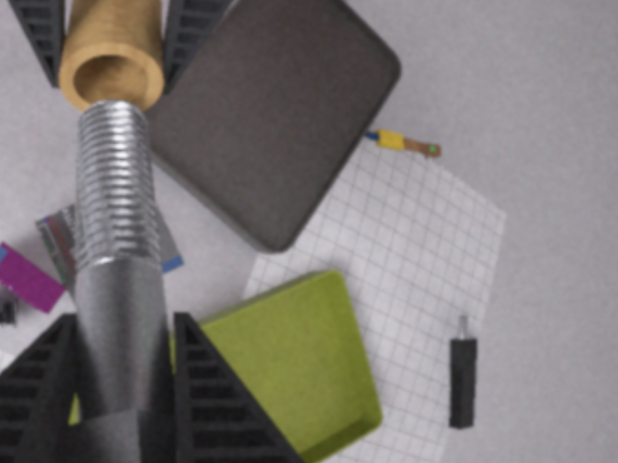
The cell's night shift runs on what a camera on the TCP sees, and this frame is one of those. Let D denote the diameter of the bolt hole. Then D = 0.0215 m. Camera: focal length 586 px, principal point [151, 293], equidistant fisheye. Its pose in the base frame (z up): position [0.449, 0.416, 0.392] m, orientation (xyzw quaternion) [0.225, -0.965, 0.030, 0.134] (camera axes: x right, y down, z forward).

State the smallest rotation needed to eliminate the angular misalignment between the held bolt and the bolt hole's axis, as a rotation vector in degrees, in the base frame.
[-8, -2, -2]
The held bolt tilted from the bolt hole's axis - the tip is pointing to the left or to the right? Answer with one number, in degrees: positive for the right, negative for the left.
-4
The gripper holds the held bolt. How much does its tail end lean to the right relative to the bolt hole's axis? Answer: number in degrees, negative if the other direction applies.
4
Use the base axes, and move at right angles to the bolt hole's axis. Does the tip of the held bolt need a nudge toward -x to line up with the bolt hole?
No
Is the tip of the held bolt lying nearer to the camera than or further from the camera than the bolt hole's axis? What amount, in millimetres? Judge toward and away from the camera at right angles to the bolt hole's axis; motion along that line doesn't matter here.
Further, 7.1 mm
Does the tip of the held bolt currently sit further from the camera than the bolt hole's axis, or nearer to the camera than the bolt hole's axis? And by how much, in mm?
Further, 7.1 mm
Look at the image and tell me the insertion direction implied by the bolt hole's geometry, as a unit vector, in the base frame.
[0.28, -0.85, -0.44]
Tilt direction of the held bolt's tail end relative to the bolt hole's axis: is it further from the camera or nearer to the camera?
Nearer
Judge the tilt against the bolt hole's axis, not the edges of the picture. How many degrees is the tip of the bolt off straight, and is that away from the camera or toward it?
7°, away from the camera
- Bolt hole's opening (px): [110, 82]
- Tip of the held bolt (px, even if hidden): [111, 125]
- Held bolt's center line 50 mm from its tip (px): [118, 266]
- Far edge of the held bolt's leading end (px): [110, 149]
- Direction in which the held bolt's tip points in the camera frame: [-0.08, -0.82, 0.56]
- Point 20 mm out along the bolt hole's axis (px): [107, 134]
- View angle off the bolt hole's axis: 42°
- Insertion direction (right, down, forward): [0.00, -0.89, 0.46]
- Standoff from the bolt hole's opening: 10.0 mm
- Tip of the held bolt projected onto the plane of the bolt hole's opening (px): [113, 100]
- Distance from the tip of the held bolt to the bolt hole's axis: 7.2 mm
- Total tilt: 8°
